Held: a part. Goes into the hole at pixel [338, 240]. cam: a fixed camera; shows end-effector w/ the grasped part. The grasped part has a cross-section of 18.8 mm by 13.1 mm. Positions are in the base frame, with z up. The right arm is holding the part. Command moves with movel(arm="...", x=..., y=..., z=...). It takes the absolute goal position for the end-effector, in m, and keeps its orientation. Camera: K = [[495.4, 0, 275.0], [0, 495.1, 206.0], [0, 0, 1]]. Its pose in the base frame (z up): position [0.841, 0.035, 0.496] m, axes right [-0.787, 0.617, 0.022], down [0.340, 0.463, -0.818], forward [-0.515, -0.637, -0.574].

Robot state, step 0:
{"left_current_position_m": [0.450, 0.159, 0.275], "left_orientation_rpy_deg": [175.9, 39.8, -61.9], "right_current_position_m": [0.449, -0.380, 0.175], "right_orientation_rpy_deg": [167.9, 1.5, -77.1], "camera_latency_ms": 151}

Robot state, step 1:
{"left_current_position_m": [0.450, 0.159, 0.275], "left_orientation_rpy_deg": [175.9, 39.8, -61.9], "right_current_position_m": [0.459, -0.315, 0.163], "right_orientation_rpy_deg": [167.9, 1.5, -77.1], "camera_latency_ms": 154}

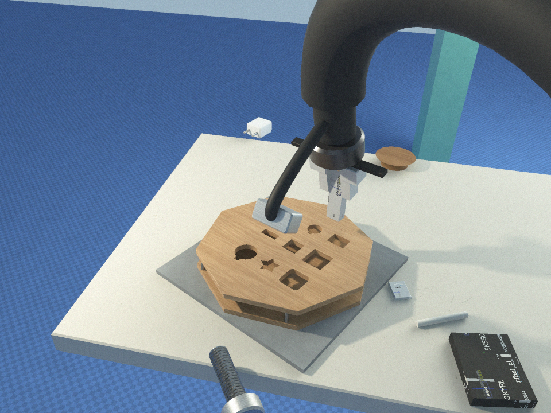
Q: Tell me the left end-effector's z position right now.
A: 0.275 m
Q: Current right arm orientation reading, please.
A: [167.9, 1.5, -77.1]
